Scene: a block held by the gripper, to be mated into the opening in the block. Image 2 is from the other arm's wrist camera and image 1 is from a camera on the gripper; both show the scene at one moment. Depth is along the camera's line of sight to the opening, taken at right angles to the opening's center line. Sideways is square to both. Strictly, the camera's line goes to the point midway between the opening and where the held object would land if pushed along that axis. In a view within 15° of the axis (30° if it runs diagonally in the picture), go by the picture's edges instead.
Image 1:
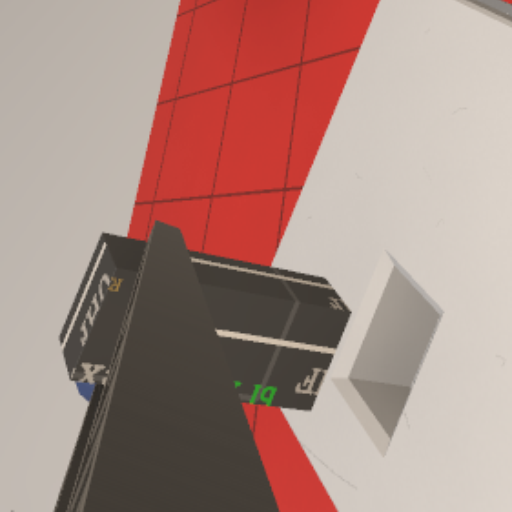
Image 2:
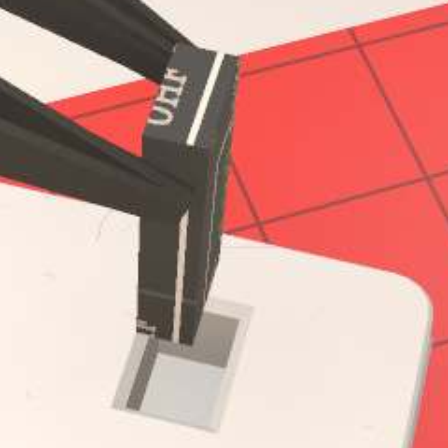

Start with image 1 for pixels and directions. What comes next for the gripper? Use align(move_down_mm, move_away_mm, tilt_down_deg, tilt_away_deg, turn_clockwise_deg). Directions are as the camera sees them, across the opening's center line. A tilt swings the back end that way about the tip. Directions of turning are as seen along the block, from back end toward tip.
align(-0.9, 1.4, 0, 0, 0)

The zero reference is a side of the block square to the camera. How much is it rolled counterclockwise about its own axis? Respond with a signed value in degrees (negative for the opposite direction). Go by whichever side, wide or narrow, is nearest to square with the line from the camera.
-32
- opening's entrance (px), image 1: (383, 346)
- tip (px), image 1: (318, 342)
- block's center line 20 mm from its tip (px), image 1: (215, 325)
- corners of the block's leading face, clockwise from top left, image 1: (325, 277), (352, 312), (311, 411), (287, 371)
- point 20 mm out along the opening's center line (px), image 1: (289, 331)
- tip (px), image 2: (178, 296)
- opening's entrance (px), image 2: (184, 355)
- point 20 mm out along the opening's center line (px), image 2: (190, 278)
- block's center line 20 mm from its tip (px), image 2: (184, 209)
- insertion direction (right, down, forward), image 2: [-0.07, 0.53, 0.85]
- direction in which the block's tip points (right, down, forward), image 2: [-0.07, 0.53, 0.85]
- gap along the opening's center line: 15.0 mm
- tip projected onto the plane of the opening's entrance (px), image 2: (174, 353)
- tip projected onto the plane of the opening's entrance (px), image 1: (389, 354)
